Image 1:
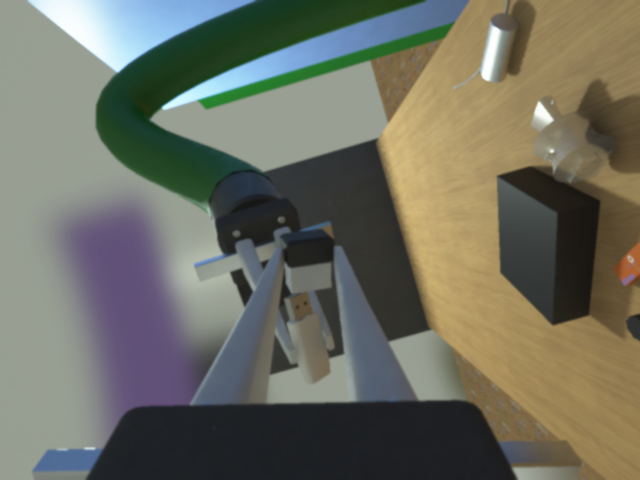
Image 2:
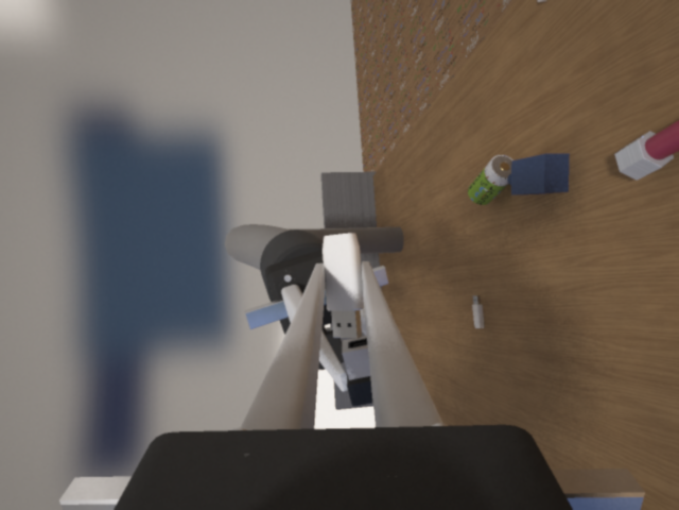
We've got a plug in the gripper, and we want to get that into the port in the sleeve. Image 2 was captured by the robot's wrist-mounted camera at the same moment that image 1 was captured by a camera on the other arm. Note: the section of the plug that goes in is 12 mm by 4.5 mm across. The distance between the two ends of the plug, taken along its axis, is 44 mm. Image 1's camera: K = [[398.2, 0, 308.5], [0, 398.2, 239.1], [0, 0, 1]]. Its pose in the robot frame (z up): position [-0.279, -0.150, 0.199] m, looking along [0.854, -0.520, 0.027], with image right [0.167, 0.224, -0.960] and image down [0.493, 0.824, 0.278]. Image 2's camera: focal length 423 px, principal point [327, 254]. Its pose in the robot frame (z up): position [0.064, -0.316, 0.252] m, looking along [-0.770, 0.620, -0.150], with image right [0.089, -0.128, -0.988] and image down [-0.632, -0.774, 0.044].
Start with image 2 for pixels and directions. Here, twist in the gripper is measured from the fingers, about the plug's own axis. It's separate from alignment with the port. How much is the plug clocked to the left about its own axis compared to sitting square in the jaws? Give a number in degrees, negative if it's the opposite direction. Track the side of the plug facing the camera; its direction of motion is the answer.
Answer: 29

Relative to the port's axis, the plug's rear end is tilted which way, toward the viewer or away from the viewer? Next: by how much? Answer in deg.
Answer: 15° away

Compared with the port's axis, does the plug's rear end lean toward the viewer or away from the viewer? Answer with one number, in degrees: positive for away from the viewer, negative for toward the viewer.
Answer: 15

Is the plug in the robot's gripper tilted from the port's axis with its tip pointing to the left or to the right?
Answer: left

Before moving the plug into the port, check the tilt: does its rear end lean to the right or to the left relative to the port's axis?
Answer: right

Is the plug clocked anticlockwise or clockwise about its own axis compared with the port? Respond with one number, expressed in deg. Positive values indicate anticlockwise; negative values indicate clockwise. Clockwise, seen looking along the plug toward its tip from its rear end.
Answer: -27
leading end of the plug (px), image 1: [295, 294]
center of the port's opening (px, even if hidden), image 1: [308, 285]
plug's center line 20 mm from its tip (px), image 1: [305, 332]
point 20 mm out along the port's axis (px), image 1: [309, 321]
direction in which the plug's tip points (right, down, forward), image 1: [-0.25, -0.96, -0.11]
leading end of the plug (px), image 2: [347, 337]
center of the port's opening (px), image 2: [364, 342]
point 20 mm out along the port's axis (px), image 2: [353, 300]
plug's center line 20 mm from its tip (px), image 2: [344, 291]
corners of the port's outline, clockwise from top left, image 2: [349, 342], [378, 336], [378, 341], [349, 347]
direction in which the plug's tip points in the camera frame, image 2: [0.08, 1.00, -0.02]
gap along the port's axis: 5 mm
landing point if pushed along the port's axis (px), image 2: [350, 347]
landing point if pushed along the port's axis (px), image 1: [295, 285]

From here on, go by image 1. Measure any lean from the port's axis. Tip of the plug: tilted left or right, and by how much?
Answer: Left by 12°

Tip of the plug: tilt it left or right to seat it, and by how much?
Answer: Right by 12°
